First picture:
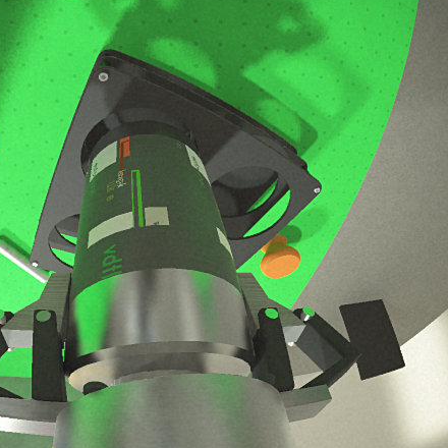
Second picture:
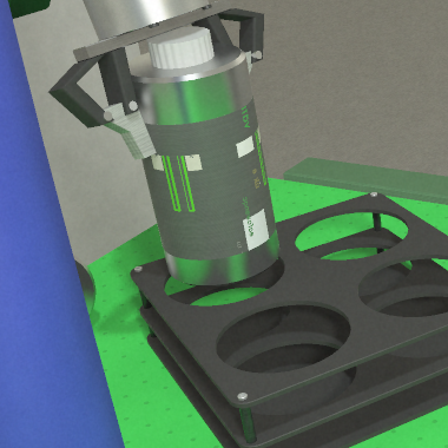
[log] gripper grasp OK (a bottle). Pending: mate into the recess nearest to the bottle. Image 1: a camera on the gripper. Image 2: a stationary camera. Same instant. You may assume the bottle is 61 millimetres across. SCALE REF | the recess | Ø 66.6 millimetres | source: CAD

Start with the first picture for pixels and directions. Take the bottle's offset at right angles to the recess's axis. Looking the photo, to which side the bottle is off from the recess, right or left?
Right

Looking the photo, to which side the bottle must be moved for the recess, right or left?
Left
